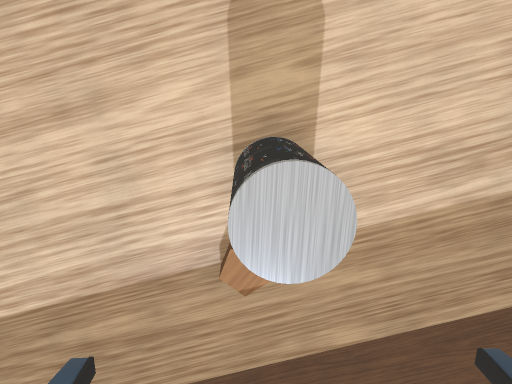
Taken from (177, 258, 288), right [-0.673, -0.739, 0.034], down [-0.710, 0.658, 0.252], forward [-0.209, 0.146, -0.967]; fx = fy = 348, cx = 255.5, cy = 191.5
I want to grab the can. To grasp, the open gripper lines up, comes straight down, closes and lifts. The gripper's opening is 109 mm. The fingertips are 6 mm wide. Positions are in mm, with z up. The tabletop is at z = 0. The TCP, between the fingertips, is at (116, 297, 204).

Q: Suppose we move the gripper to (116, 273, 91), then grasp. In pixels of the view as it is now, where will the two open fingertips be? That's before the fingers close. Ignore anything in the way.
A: (202, 198) and (386, 197)

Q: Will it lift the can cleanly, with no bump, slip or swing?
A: Yes.
